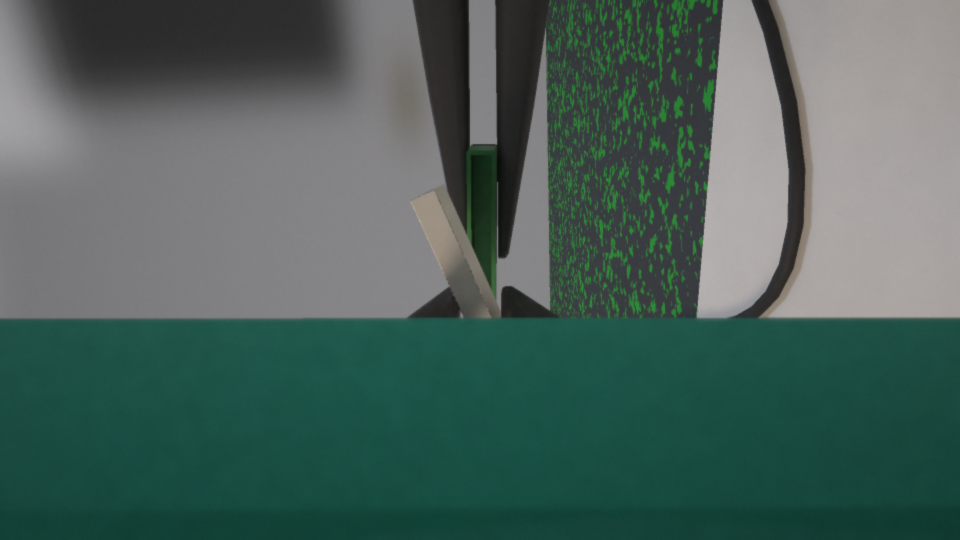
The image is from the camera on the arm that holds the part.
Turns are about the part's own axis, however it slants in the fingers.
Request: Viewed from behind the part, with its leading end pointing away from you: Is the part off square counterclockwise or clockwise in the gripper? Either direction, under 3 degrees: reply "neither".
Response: counterclockwise
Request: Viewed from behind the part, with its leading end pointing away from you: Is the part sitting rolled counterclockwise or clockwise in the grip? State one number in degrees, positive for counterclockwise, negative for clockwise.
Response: 23.9
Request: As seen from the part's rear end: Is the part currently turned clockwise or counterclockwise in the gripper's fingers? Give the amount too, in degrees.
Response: counterclockwise, 23.9 degrees
